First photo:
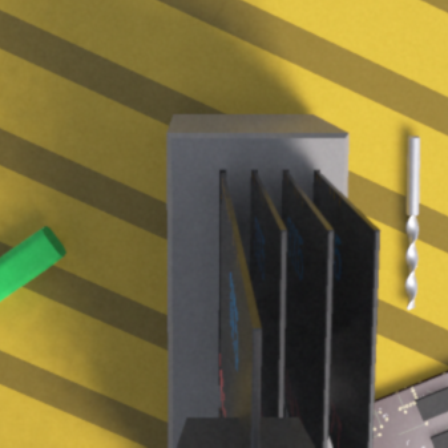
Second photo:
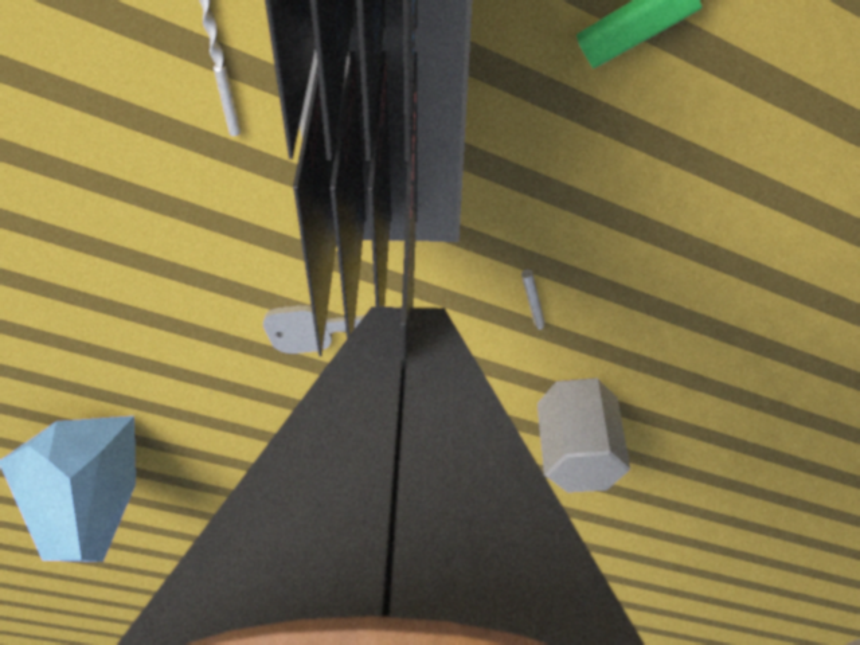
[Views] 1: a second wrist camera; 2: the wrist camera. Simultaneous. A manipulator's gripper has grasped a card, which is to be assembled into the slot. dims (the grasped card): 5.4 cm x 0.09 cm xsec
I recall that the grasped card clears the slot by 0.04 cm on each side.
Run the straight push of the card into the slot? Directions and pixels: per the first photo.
Yes. It's lined up and straight, so slide it straight in.
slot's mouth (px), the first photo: (222, 279)
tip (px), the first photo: (222, 282)
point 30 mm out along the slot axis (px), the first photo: (228, 333)
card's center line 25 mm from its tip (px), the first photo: (227, 326)
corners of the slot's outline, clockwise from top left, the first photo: (219, 172), (226, 172), (225, 382), (218, 382)
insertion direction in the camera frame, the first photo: [0.00, -0.12, 0.99]
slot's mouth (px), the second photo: (414, 145)
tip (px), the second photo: (414, 148)
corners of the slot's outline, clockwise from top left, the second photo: (410, 54), (417, 54), (417, 220), (411, 220)
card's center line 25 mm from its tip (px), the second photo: (412, 210)
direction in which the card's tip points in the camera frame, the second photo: [0.01, -0.75, 0.66]
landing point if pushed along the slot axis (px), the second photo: (414, 145)
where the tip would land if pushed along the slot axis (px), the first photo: (222, 279)
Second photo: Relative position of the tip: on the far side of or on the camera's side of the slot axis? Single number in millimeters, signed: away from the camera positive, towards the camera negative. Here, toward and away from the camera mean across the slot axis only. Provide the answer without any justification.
-0.1
